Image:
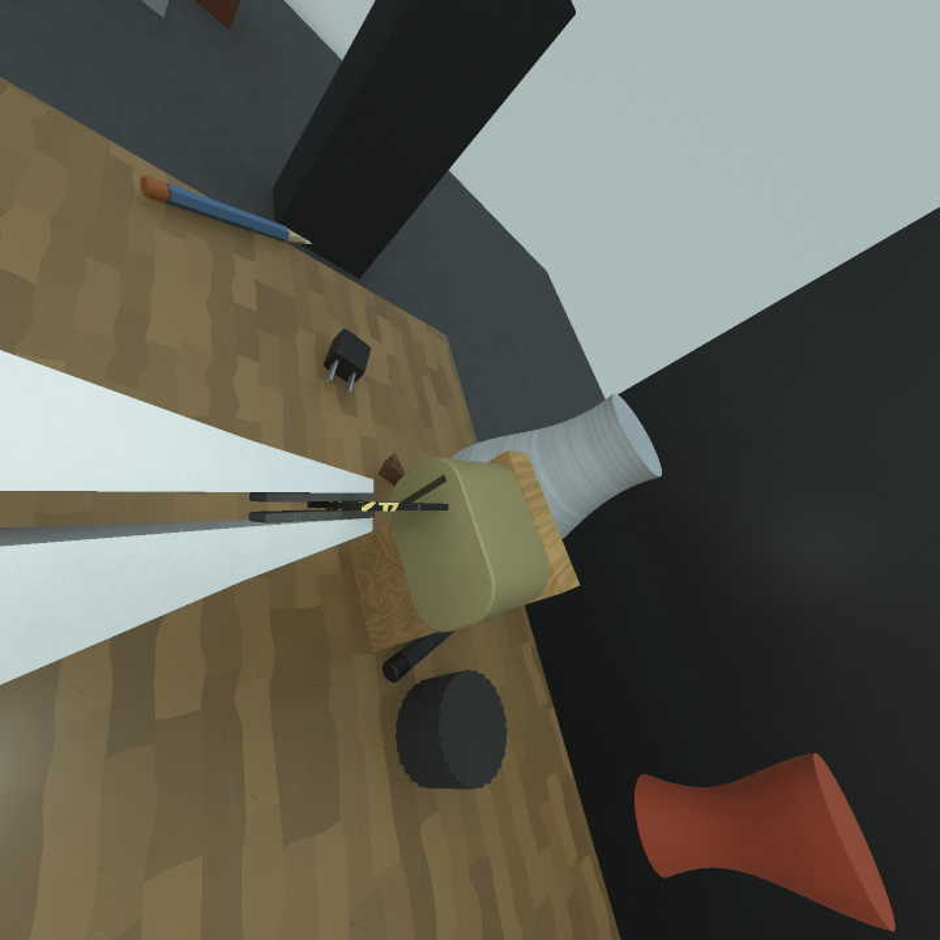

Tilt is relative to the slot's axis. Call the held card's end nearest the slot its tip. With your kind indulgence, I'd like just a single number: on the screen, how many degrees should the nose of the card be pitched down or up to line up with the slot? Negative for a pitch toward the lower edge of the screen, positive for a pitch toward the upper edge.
+2°
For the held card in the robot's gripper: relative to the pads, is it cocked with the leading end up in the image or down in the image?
Down
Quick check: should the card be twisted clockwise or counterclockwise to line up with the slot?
counterclockwise
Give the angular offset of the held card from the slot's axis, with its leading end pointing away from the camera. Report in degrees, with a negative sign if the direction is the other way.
1
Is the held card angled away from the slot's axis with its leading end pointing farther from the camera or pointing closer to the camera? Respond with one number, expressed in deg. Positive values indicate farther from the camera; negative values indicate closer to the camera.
1
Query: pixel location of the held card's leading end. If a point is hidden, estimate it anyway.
(420, 506)
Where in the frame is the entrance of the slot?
(419, 493)
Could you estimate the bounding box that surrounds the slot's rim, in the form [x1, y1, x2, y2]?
[395, 474, 446, 511]
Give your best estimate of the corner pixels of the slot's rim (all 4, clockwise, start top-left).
(395, 504), (444, 474), (446, 481), (397, 511)
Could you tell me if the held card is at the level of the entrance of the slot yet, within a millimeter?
Yes
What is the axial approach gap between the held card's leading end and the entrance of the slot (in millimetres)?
0
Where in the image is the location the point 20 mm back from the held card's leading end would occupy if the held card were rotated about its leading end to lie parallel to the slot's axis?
(369, 507)
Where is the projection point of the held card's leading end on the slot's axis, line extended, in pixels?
(418, 493)
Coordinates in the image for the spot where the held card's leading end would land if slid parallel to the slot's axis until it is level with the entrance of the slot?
(421, 506)
